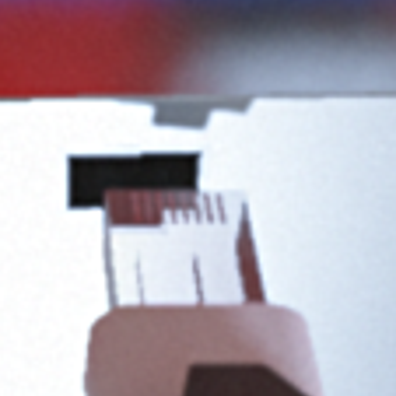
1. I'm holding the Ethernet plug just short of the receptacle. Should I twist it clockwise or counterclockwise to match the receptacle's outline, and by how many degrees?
Counterclockwise, 3.8 degrees.

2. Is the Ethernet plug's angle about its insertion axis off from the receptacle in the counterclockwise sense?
No.

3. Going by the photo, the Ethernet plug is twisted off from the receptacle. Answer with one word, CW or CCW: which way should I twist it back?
CCW

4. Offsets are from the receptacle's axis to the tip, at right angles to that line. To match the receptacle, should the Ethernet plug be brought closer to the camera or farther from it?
Farther

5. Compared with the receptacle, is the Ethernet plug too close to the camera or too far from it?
Too close

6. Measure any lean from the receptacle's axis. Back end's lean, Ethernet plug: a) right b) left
a

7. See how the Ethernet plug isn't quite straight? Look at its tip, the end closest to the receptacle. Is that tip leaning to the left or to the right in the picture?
Left

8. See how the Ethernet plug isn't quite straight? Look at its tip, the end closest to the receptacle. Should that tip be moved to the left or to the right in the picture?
Right

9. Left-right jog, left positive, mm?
3 mm

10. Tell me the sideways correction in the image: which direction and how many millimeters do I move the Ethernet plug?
Left, 3 mm

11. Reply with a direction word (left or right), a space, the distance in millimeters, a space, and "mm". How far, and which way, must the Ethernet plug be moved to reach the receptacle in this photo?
left 3 mm
